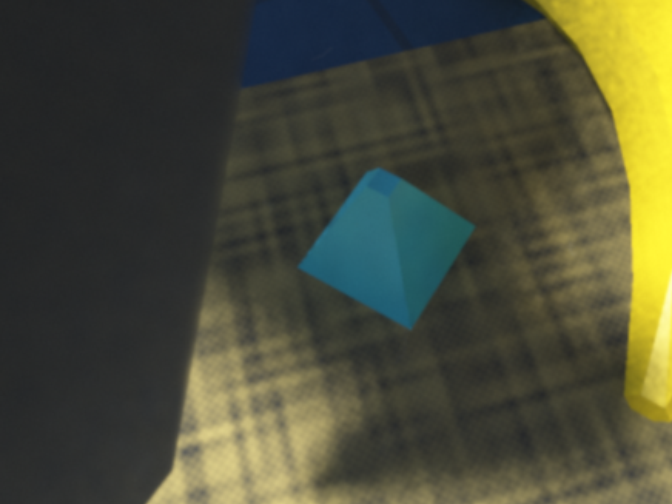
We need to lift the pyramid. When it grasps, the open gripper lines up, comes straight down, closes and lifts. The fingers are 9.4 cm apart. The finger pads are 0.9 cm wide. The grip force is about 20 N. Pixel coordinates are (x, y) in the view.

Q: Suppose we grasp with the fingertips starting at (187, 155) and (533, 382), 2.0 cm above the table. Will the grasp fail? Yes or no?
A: Yes
